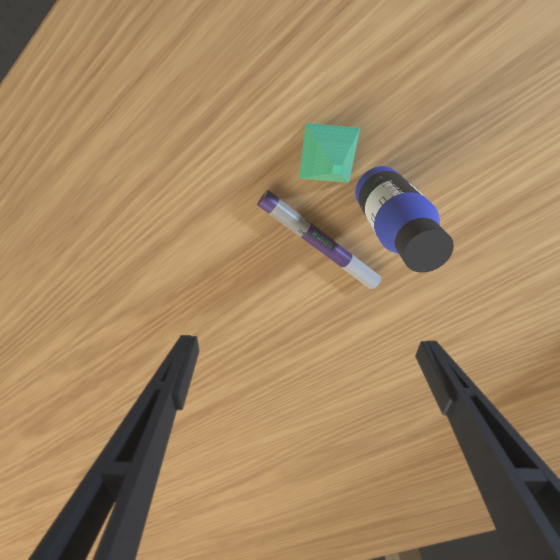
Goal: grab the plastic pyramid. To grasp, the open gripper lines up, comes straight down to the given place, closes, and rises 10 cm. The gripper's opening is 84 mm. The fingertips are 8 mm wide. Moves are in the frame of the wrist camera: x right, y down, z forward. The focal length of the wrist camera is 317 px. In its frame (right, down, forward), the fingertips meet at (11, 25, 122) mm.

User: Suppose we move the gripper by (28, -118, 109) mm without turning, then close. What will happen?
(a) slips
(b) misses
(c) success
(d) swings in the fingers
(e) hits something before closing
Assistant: c
